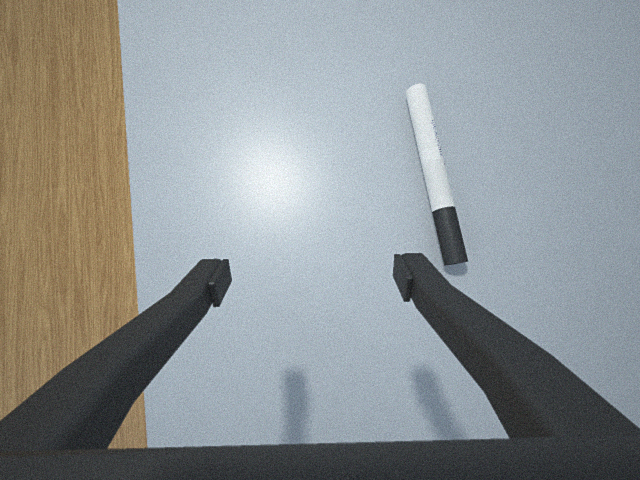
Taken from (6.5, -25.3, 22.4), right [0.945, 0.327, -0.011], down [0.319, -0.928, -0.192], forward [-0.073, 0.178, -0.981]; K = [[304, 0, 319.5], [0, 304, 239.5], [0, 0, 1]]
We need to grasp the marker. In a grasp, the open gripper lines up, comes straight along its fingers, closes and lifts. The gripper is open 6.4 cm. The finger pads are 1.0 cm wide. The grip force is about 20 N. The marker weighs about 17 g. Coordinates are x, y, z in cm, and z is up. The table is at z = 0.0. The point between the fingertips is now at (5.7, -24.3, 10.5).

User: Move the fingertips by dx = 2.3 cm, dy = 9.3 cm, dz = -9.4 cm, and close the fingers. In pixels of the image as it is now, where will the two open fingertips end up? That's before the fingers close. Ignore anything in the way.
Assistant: (344, 173) and (430, 171)

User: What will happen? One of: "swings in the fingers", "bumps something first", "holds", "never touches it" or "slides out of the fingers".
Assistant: bumps something first
